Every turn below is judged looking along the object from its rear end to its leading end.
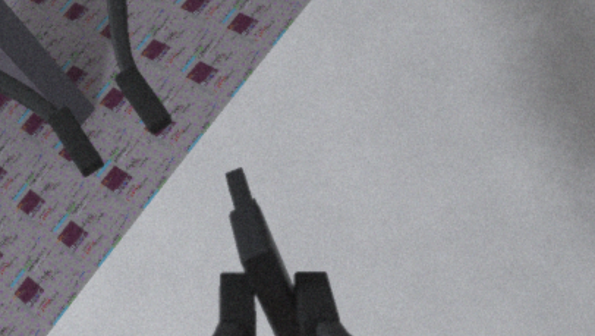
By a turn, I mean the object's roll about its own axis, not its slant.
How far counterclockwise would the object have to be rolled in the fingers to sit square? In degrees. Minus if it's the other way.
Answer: -20
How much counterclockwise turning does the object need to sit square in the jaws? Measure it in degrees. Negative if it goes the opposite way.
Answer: -20
